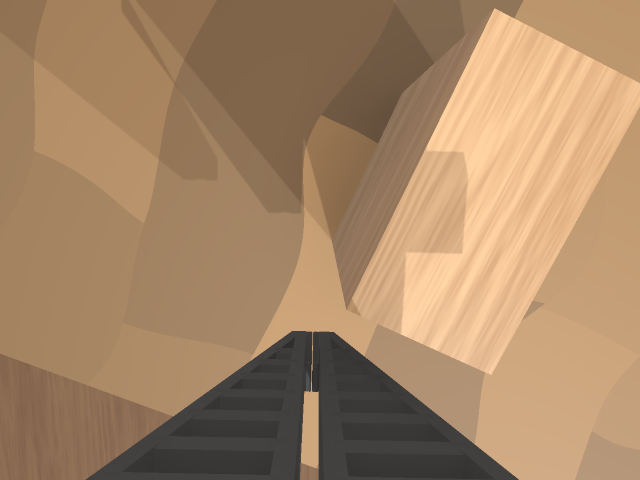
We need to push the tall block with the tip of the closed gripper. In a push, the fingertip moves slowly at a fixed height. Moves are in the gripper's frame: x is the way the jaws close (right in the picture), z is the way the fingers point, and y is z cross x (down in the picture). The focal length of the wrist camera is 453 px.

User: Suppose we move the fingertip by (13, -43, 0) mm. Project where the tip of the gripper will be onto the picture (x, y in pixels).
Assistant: (358, 209)

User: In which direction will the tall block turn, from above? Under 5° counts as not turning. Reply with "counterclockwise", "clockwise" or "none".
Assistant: clockwise

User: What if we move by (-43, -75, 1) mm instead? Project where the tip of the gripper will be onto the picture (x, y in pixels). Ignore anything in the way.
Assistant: (172, 98)

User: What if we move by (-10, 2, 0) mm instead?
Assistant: (282, 349)

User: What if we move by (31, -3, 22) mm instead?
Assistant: (398, 314)

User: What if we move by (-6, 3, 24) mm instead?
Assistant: (296, 327)

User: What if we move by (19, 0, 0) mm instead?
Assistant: (370, 345)

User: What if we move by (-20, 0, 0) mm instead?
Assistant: (250, 342)

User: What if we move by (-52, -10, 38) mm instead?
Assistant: (183, 281)
